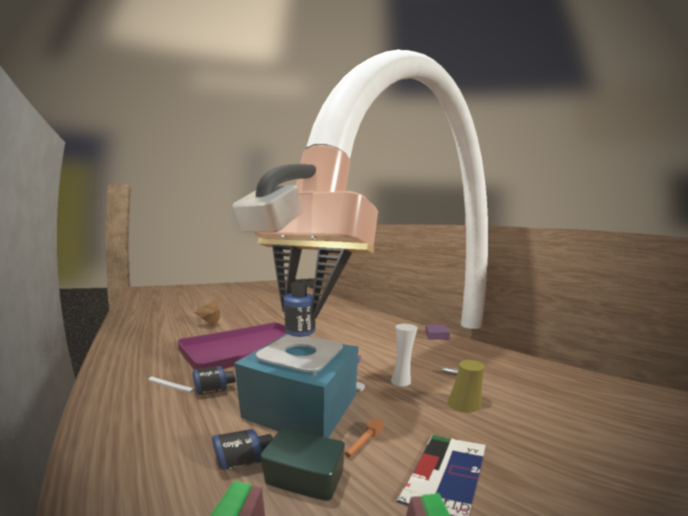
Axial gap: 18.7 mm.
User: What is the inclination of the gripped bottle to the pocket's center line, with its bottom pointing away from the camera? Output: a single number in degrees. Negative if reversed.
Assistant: 3
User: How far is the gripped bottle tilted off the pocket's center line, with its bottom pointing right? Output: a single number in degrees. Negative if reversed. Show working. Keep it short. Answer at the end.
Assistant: Bottom at x=300, y=331
30 mm back along its center line: x=299, y=301
If it were straight, that would be at x=300, y=301
The difference has a component of 1.0 px left
At about 1.07 px/mm, that's 1.0 / 1.07 = 0.9 mm
Its rear end leans asin(0.9 / 30) = 2° that way, so its bottom points right
Final answer: 2
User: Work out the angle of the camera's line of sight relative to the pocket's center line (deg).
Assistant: 67
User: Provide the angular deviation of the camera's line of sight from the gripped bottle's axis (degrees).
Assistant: 68
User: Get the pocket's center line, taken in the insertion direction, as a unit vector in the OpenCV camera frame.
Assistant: [-0.04, 1.00, 0.08]
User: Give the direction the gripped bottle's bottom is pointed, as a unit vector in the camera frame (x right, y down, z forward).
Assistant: [-0.01, 0.99, 0.13]
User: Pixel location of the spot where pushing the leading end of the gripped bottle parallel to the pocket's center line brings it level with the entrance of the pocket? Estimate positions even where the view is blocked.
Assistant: x=300, y=349
